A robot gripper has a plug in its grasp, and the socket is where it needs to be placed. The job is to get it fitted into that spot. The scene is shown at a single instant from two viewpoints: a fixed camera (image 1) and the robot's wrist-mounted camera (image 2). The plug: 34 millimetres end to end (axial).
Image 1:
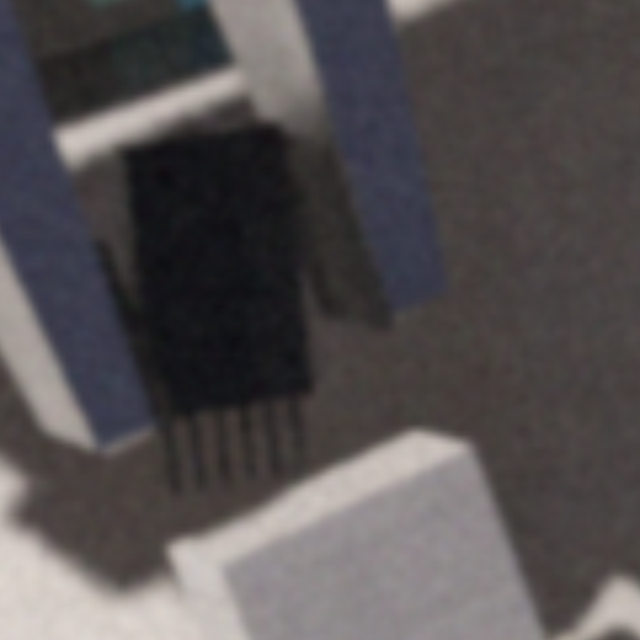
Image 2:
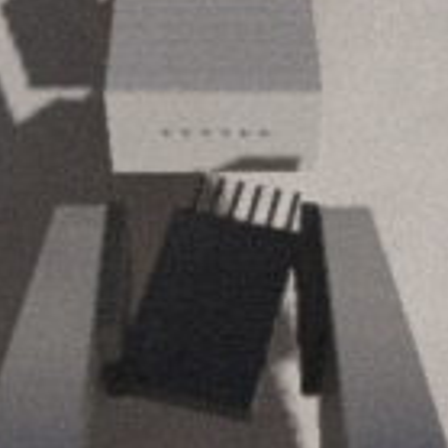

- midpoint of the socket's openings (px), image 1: (319, 496)
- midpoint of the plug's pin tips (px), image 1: (239, 482)
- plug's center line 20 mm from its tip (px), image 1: (214, 276)
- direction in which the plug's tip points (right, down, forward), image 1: [0.11, 0.98, 0.16]
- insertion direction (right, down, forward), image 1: [0.33, 0.91, 0.24]
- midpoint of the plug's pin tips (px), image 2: (250, 185)
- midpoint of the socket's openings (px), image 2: (213, 133)
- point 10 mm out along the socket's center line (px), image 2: (213, 191)
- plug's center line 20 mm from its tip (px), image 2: (212, 304)
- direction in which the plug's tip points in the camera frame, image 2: [0.25, -0.76, 0.60]
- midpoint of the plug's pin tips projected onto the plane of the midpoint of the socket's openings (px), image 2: (249, 168)
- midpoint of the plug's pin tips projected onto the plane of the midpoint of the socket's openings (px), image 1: (250, 510)

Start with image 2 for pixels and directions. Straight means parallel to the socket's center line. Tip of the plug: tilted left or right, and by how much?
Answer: Right by 15°

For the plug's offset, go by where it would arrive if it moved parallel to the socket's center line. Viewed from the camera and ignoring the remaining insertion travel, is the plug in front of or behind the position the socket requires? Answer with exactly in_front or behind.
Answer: behind

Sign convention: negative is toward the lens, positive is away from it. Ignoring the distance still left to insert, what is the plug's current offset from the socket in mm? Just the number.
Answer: 6.9

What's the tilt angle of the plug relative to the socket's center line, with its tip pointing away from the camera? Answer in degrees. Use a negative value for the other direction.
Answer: 1

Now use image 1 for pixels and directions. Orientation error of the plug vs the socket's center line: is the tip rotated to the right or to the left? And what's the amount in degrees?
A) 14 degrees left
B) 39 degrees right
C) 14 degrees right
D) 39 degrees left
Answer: A

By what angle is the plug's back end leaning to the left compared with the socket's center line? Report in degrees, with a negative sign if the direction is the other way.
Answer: -14

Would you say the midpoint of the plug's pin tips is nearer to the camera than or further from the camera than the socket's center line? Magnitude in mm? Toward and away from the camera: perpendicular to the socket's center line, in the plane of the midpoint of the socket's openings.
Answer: 5.1 mm further

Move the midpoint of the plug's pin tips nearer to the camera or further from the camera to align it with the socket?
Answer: nearer
